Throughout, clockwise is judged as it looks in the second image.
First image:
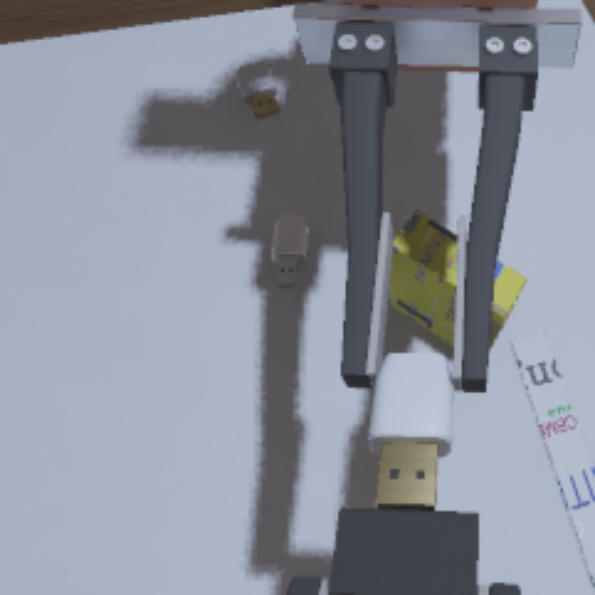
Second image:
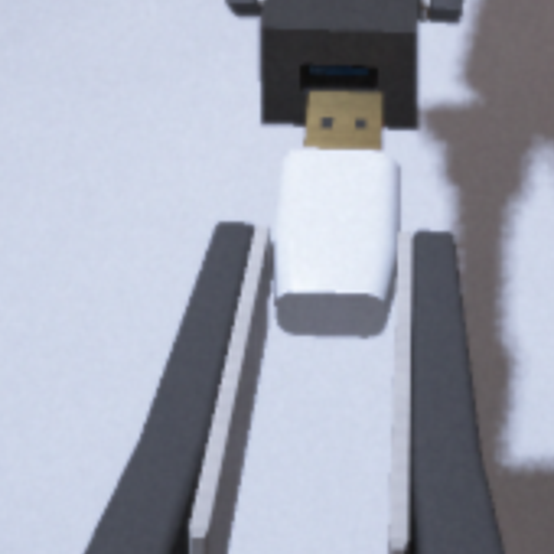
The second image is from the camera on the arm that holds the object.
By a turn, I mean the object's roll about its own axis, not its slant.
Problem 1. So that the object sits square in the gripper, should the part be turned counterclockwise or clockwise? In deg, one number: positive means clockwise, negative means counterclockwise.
0
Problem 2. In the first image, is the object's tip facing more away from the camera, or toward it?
Toward
